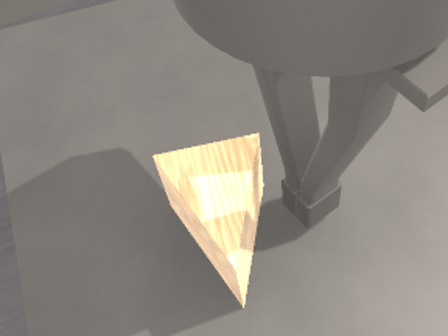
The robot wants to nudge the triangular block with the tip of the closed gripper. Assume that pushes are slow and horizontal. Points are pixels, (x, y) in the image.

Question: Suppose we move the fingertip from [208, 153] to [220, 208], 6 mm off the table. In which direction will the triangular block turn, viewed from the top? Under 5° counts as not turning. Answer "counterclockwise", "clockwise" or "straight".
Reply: straight
